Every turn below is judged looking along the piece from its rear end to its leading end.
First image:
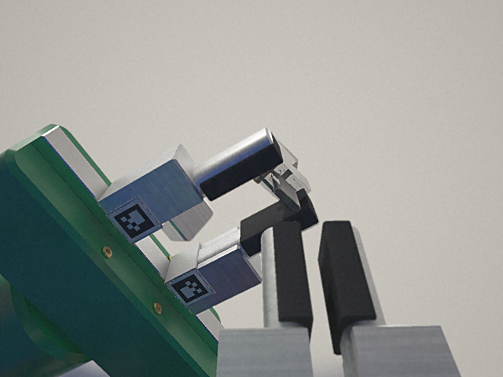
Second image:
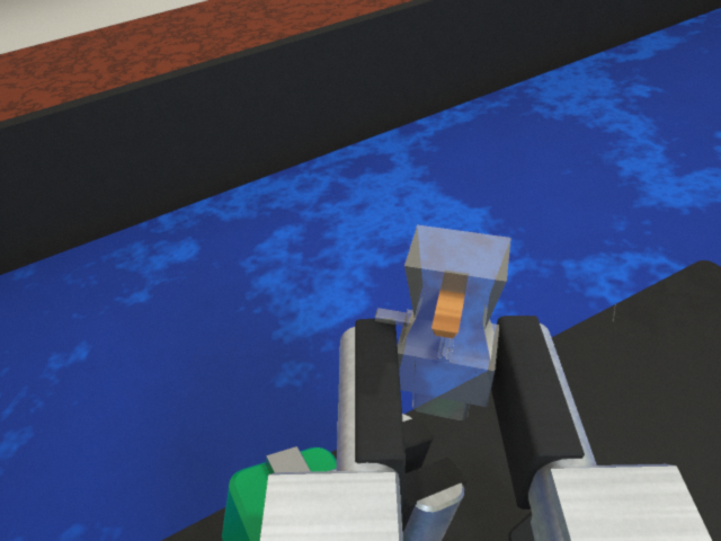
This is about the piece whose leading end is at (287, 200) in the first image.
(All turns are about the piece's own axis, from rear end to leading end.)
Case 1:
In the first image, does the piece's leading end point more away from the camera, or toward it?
toward
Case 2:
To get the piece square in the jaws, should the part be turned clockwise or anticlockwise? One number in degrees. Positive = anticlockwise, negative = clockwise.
15
